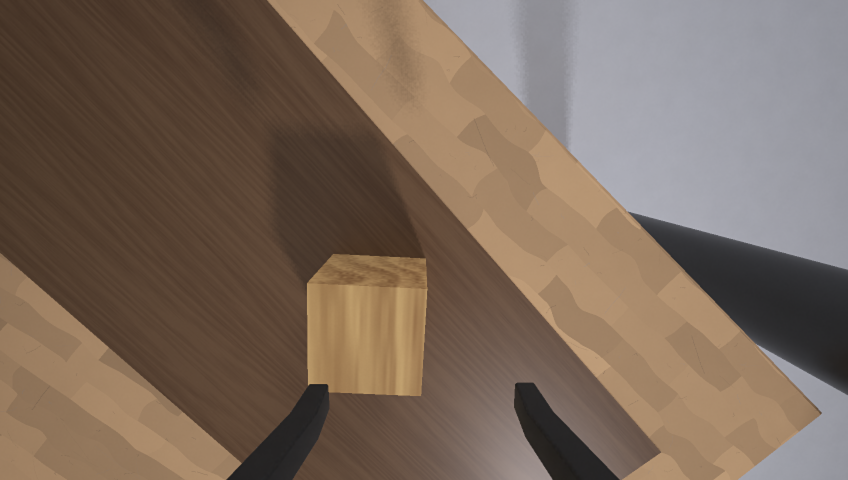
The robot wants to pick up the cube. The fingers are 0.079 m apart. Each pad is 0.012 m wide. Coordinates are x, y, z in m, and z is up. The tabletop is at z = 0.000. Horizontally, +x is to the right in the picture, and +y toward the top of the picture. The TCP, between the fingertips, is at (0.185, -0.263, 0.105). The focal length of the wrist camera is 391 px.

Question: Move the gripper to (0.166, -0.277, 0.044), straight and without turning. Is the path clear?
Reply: No.

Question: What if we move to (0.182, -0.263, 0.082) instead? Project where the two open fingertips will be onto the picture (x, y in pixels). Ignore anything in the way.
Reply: (334, 368) and (497, 367)

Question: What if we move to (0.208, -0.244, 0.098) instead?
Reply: (384, 348) and (566, 347)

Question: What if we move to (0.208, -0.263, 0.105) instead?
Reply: (382, 396) and (567, 395)

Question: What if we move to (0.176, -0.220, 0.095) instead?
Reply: (309, 293) and (493, 292)
